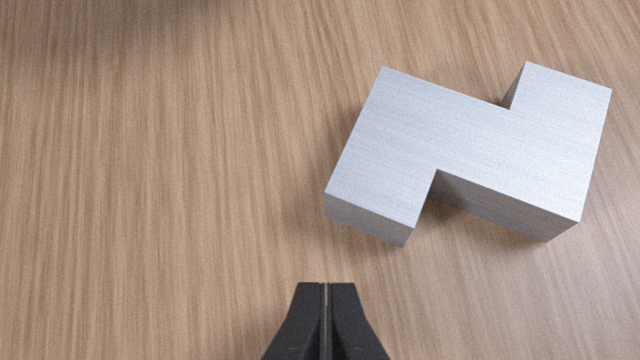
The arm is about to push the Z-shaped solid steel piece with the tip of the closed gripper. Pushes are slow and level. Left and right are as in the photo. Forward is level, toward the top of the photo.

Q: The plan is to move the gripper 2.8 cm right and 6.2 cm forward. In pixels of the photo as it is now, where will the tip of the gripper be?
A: (408, 127)

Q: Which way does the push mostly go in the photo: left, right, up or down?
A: up

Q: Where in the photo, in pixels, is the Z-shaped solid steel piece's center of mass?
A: (464, 154)

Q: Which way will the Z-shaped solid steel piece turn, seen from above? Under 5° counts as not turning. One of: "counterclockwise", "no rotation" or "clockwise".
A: clockwise
